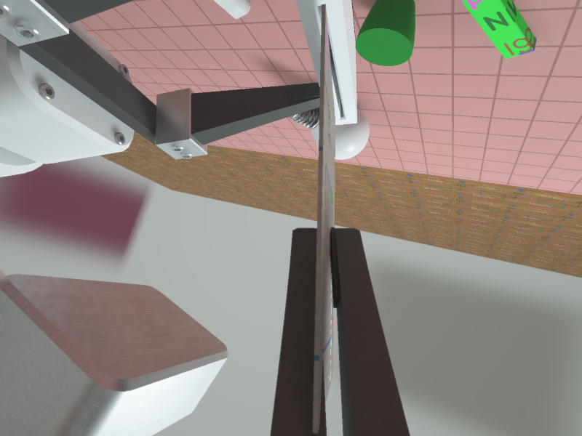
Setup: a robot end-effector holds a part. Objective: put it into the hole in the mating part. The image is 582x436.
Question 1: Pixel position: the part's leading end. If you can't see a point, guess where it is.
(330, 75)

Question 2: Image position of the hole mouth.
(333, 75)

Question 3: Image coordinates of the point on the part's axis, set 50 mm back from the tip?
(327, 246)

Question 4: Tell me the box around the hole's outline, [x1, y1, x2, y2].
[318, 10, 344, 117]

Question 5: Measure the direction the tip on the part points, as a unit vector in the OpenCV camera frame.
[0.04, -0.97, 0.22]

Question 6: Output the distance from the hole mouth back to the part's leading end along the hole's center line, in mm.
3 mm

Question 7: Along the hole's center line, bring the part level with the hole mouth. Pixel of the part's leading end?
(330, 67)

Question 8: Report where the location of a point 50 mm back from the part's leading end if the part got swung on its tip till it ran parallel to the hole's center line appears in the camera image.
(331, 246)

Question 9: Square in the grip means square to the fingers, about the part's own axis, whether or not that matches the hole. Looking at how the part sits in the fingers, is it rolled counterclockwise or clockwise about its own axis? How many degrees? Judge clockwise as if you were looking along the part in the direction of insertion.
counterclockwise, 8.3°

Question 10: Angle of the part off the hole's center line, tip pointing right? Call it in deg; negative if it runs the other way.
1.0

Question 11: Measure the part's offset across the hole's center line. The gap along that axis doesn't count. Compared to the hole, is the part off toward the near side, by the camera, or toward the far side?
Toward the near side, 4 mm.

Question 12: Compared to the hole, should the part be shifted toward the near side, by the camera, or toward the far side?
Toward the far side, 4 mm.

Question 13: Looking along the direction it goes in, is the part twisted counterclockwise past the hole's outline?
No.
